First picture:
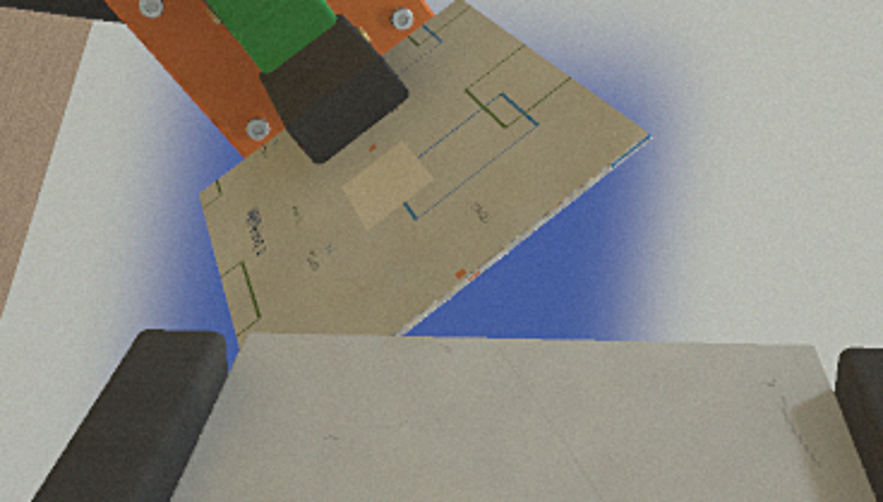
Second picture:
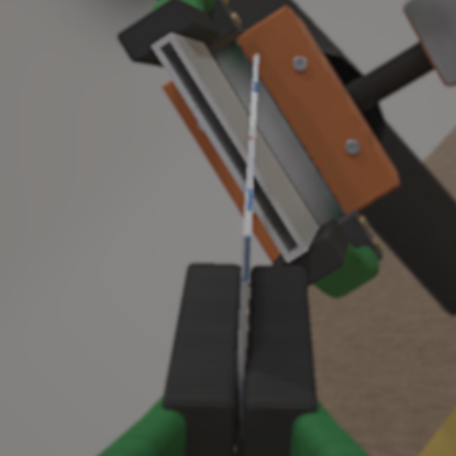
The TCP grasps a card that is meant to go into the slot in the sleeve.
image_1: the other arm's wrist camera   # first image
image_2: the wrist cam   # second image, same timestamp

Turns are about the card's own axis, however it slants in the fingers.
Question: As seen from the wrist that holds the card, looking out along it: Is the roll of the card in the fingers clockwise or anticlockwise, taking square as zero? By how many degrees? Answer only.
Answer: 0 degrees
